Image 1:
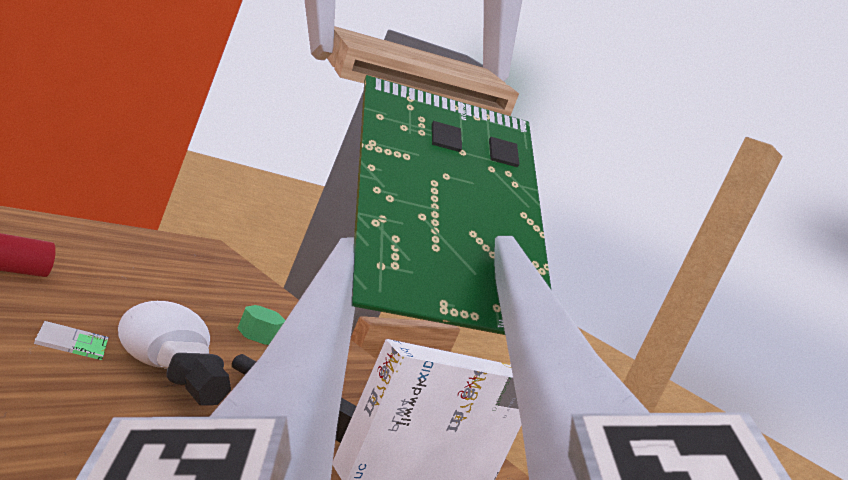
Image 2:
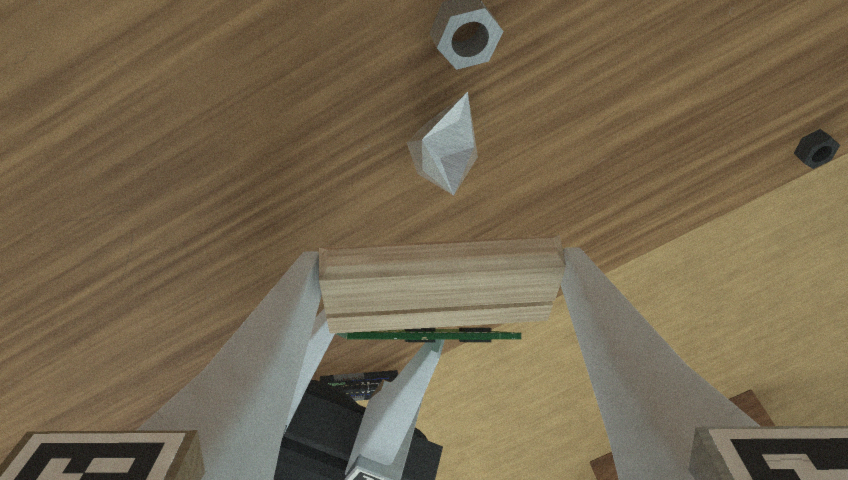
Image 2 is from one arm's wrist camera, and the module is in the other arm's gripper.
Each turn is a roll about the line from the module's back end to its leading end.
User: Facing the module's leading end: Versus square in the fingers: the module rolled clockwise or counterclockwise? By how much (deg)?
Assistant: counterclockwise, 22 degrees

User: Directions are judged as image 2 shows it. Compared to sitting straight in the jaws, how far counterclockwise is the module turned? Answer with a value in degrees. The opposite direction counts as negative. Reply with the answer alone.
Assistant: 22

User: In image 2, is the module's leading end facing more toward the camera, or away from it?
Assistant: toward

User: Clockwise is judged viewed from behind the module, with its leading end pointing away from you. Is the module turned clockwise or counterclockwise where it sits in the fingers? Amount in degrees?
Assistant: clockwise, 22 degrees
